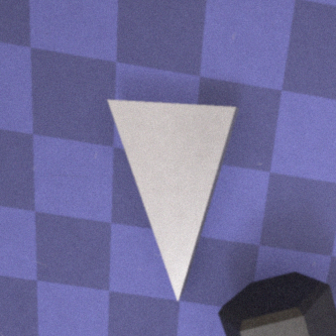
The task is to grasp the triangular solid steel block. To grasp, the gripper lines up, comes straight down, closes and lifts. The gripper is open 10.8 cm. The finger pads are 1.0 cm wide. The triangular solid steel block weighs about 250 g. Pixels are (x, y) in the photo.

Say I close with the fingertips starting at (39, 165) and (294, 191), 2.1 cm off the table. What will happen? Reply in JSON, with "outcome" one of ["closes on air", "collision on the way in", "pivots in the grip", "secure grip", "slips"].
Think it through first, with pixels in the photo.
Way in: clear.
Between the pads: nothing. They close 0.8 cm short of it.
Answer: {"outcome": "closes on air"}
